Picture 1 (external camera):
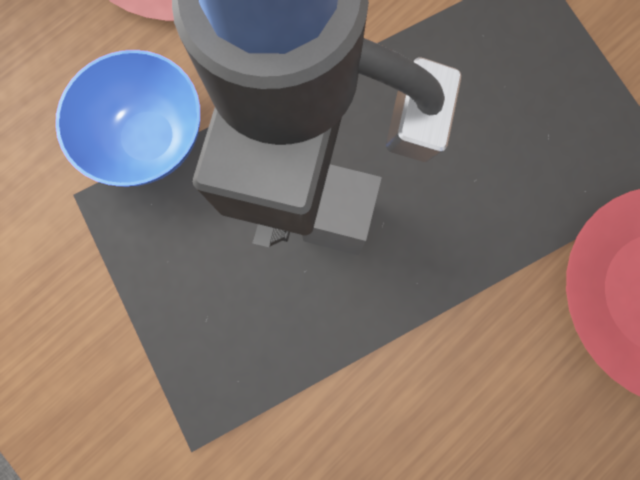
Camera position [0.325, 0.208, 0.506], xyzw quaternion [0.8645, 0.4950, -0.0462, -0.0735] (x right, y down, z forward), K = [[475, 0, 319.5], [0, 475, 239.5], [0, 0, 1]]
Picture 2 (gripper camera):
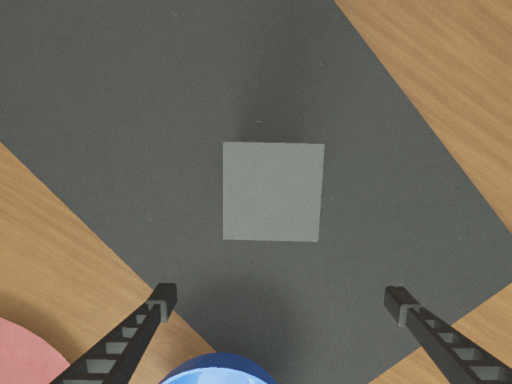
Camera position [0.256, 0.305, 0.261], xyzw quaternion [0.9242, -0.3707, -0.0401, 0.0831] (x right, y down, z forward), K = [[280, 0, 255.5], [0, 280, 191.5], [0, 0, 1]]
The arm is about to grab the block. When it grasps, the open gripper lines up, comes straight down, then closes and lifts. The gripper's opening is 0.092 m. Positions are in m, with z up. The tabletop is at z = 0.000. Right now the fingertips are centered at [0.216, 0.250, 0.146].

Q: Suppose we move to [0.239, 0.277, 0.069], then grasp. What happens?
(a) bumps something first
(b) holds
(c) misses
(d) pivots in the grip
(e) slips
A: b

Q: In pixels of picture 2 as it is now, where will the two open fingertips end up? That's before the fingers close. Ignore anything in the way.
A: [204, 185] and [336, 186]

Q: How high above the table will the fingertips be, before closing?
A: 0.069 m

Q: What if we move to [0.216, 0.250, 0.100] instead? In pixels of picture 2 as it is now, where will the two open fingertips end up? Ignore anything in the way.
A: [198, 251] and [349, 253]

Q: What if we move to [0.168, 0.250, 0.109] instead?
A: [141, 308] and [294, 311]

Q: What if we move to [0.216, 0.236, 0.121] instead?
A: [209, 284] and [380, 287]

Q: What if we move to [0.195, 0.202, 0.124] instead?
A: [226, 351] and [392, 354]
